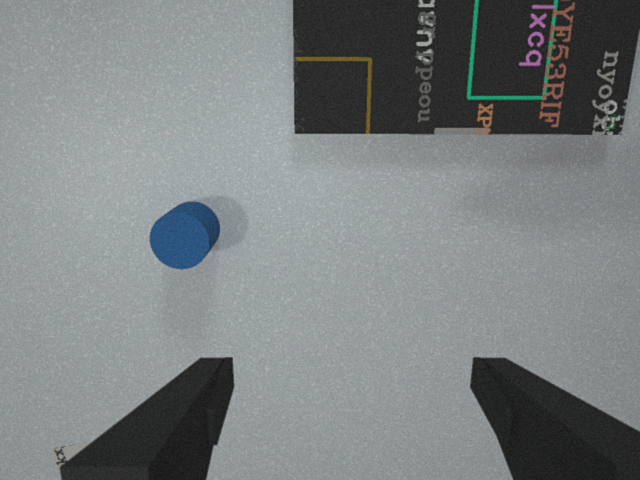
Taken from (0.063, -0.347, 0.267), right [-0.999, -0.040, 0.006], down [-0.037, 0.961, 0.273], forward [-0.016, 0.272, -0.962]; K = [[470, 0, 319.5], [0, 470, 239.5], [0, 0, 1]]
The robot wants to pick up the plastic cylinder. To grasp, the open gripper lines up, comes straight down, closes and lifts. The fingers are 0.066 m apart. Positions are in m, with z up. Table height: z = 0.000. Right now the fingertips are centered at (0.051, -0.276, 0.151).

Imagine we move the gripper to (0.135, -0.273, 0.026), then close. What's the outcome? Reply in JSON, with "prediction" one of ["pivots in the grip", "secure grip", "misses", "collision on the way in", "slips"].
{"prediction": "secure grip"}
